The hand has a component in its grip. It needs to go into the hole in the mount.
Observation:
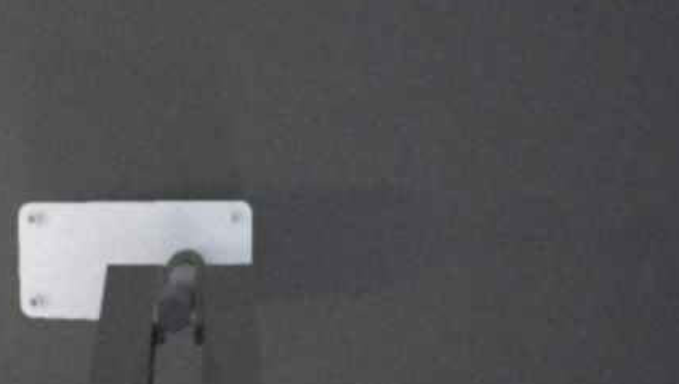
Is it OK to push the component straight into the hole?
Yes. It's lined up and straight, so push it straight in.
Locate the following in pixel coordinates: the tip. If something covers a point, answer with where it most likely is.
(185, 272)
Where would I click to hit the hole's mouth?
(186, 271)
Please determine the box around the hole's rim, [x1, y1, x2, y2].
[175, 259, 196, 282]
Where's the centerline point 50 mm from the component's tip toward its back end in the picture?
(177, 299)
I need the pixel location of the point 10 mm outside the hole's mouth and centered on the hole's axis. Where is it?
(184, 274)
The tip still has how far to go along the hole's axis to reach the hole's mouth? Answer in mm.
Can't tell exactly when looking along the axis: probably 0 to 7 mm. A look from the side would settle it.
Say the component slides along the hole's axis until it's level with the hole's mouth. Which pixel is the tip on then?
(186, 271)
